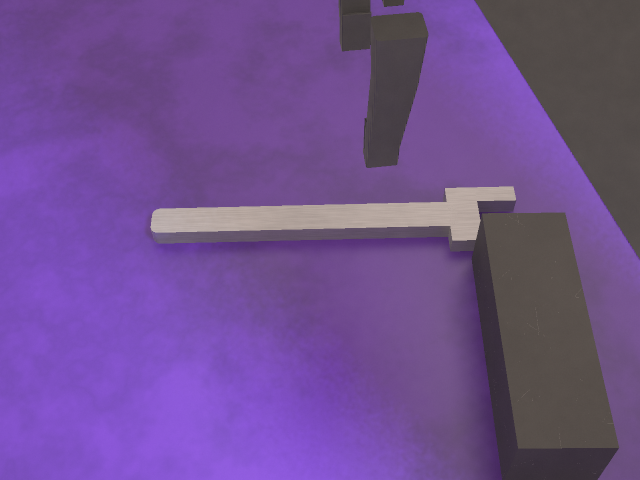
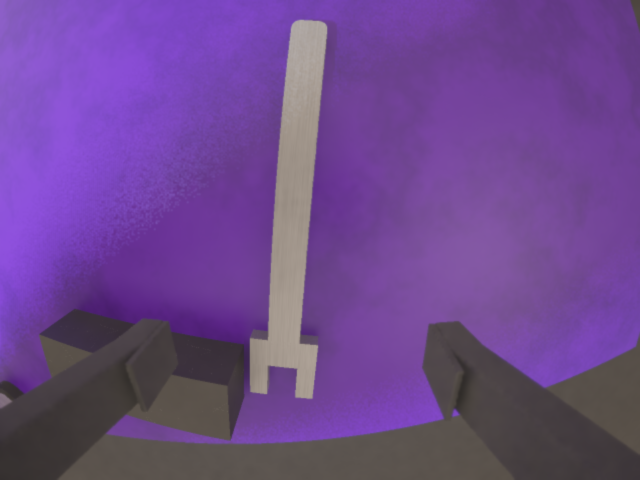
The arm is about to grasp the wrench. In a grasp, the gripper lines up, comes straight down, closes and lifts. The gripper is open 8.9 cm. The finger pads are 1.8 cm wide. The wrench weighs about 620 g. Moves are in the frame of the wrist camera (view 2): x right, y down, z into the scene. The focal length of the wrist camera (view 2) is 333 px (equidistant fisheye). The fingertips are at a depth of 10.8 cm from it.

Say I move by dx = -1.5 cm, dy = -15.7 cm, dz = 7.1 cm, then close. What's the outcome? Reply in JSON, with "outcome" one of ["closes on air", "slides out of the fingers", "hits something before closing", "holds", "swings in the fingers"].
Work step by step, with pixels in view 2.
Open fingertips: (212, 50) and (354, 43)
Their height above the table: 0.6 cm
Way in: clear.
The fingers overlap it by 0.7 cm from their tips.
Width at the pads: 2.1 cm
Once gripped, the pads press on it head-on.
Weight: about 620 g
Center of mass: (290, 245), 12.7 cm horizontally from the middle of where it's gripped
That's more twist than the pads can resist.
Answer: {"outcome": "swings in the fingers"}
